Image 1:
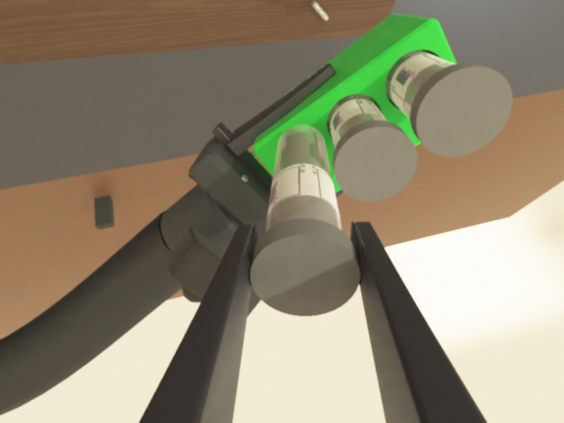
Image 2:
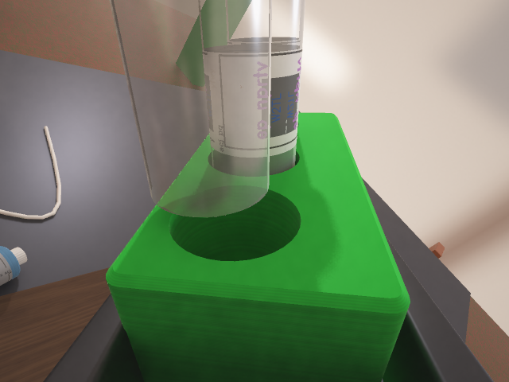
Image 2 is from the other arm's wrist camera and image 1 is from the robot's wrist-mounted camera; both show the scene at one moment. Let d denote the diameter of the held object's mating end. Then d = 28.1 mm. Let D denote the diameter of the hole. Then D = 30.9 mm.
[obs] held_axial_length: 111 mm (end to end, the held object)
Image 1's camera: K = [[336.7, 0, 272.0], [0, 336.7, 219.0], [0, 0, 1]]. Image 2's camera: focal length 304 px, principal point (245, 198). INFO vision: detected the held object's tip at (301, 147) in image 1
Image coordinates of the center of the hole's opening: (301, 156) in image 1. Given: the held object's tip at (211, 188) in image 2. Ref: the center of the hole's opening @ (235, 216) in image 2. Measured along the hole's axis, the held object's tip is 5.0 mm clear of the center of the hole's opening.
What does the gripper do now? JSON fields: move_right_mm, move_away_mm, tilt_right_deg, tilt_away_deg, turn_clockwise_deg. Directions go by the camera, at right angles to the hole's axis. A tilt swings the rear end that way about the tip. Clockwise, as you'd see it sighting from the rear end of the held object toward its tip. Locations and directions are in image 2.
{"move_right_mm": 5.2, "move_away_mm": -5.6, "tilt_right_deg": 0, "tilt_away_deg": 0, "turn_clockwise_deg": 0}
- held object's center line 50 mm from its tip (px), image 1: (302, 187)
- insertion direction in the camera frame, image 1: [0.06, -0.54, 0.84]
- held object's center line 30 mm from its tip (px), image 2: (198, 51)
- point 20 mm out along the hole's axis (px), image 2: (230, 134)
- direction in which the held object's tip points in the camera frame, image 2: [0.02, 0.86, 0.51]
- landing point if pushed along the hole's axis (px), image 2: (212, 205)
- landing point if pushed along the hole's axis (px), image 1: (301, 144)
